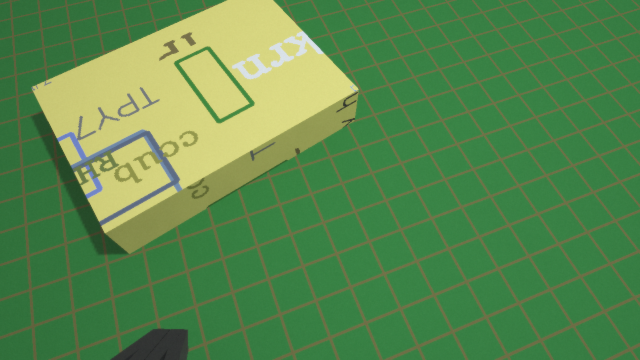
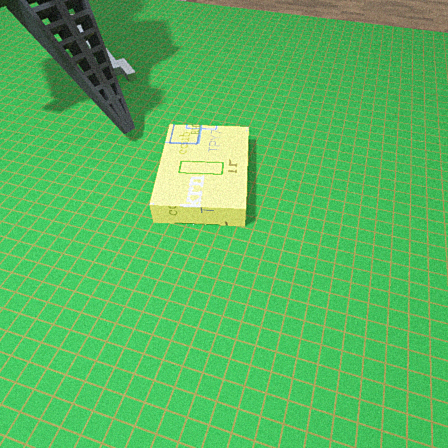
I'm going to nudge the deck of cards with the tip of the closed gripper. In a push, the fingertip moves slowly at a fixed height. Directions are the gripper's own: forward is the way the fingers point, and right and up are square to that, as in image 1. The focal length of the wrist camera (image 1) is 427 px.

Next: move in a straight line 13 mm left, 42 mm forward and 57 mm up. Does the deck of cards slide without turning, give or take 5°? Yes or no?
No
